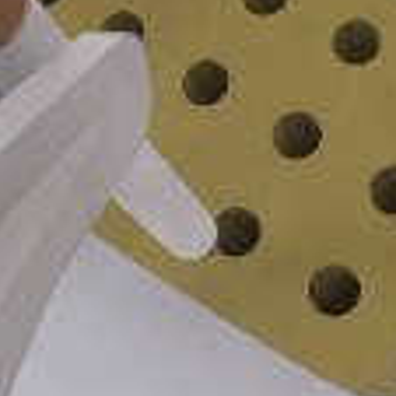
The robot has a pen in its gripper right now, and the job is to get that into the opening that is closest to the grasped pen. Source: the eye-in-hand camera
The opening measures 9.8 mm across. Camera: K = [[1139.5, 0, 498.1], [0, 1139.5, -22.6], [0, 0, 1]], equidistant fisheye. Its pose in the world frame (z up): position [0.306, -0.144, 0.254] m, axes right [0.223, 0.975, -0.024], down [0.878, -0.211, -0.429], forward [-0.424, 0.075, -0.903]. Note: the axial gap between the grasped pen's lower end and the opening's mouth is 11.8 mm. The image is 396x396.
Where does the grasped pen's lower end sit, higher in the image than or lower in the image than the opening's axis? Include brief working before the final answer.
Leading end at (212, 255), opening at (235, 231)
Gap along the axis ≈ 11.8 mm
Pushed straight in, it lands at (229, 268)
Its miss has a component of 36.6 px toward the bottom of the picture
Scale that way ≈ 5.22 px/mm
Offset = 36.6 / 5.22 = 7.0 mm
So: lower
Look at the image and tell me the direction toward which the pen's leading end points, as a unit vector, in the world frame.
[-0.01, -0.06, -1.00]
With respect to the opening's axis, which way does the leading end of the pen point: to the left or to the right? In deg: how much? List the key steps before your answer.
Leading end at (212, 255)
50 mm back along its center line: (139, 179)
If it were straight, that would be at (118, 179)
The difference has a component of 20.8 px to the right
At about 6.85 px/mm, that's 20.8 / 6.85 = 3.0 mm
Its tail end leans asin(3.0 / 50) = 3° that way, so its leading end points to the left
So: left, 3°
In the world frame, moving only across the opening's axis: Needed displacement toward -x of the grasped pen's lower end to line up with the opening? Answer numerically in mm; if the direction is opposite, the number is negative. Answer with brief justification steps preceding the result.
Move to the right ≈ 0.9 mm, along [0.22, 0.97, 0.00]
Move toward the bottom of the picture ≈ -7.0 mm, along [0.97, -0.22, 0.00]
x: 0.9 × 0.22 + -7.0 × 0.97 = -6.6 mm
So: +6.6
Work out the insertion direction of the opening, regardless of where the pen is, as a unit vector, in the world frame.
[0.00, 0.00, -1.00]
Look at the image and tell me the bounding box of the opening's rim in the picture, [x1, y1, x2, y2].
[211, 207, 261, 257]
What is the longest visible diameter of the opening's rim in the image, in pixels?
51 px
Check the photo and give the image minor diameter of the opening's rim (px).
49 px
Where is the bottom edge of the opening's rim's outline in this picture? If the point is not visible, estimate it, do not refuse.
(234, 257)
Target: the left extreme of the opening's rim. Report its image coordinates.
(211, 231)
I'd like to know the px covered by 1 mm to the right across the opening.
5.1
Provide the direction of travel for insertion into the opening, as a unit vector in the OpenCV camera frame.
[0.02, 0.43, 0.90]
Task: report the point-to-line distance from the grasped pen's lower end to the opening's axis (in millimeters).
7.1 mm
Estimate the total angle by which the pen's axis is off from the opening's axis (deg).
3°
